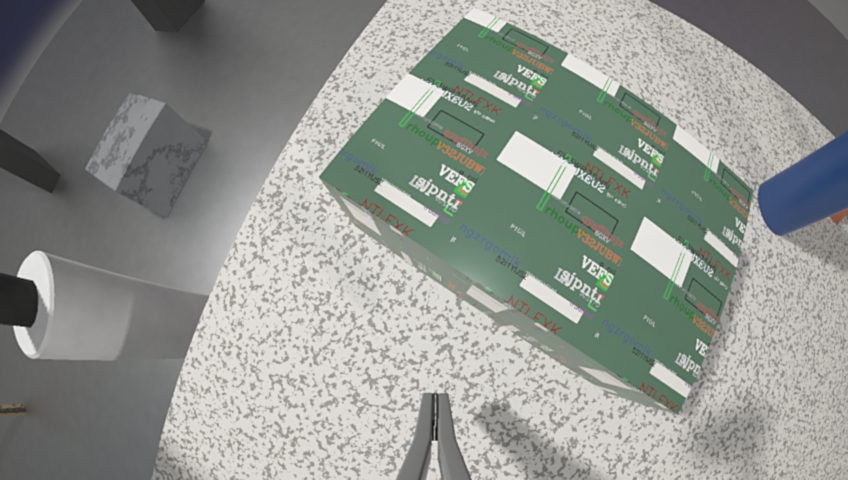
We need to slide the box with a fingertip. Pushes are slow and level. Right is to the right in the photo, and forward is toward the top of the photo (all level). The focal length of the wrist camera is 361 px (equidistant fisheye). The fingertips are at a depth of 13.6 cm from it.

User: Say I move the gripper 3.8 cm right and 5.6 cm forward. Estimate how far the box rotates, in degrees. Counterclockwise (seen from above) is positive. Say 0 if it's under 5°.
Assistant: 0

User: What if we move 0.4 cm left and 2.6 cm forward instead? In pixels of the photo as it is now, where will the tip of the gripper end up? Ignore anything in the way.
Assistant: (426, 342)
